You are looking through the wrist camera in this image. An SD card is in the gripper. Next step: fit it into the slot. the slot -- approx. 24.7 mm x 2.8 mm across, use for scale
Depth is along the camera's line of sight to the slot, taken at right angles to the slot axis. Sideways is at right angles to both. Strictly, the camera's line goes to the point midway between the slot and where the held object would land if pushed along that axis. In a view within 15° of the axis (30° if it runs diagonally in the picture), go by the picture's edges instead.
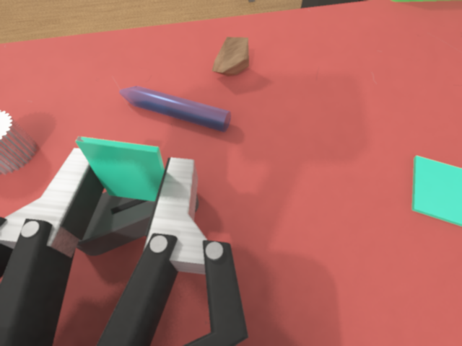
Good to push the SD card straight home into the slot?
Not yet. Swing the SD card's tail end 4 degrees left, pivoting on its lower end. Twist it 32 degrees counterclockwise, as seen from its tail end. Then push it straight in.
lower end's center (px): (140, 197)
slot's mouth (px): (142, 199)
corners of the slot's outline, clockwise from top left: (110, 209), (170, 185), (173, 190), (111, 215)
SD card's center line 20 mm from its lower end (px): (127, 167)
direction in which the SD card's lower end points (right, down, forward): [-0.07, 0.56, 0.83]
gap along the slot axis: 2.4 mm
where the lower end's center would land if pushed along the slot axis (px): (142, 200)
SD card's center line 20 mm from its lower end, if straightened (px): (123, 168)
